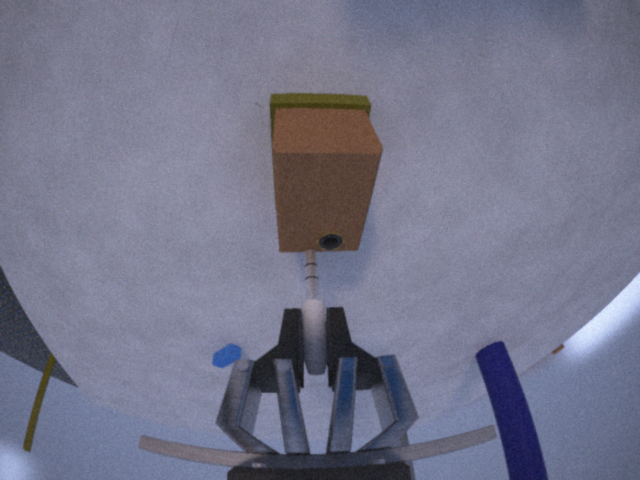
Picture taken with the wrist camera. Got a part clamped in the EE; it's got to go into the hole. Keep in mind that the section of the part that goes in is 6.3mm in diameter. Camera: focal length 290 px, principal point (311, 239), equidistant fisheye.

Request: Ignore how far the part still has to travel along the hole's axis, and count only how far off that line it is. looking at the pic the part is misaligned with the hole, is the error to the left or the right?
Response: to the left
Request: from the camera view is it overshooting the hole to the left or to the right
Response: to the left
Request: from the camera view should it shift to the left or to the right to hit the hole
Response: to the right
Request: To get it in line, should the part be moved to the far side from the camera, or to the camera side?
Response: To the camera side, 6.3 mm.
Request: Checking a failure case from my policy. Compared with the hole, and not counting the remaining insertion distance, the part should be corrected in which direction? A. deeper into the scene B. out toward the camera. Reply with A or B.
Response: B
